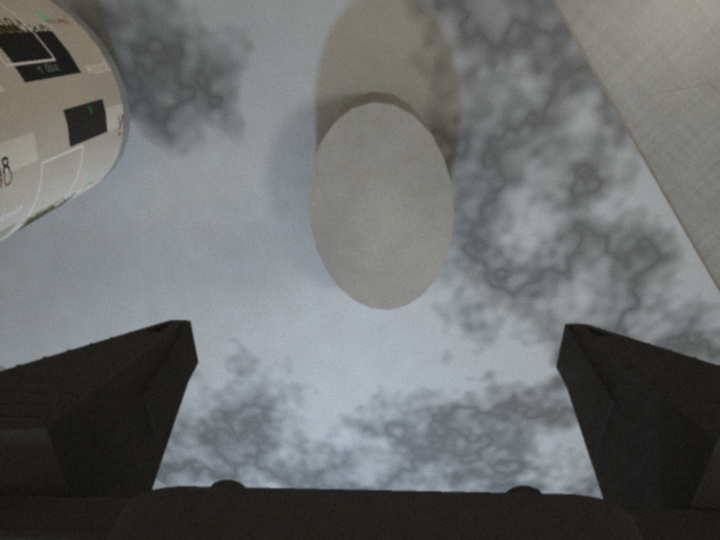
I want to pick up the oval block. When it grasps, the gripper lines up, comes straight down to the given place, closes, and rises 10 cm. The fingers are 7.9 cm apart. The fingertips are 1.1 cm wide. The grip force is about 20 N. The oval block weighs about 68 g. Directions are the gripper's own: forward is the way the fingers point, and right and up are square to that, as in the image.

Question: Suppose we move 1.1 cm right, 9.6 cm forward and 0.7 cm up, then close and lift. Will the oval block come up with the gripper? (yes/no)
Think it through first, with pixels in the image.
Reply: Open fingertips: (302, 182) and (509, 182)
Their height above the table: 0.3 cm
Way in: clear.
The fingers overlap it by 2.3 cm from their tips.
Width at the pads: 4.9 cm
Once gripped, the pads press on it head-on.
Weight: about 68 g
Center of mass: (381, 204), 0.5 cm horizontally from the middle of where it's gripped
The pads can hold that.
Answer: yes
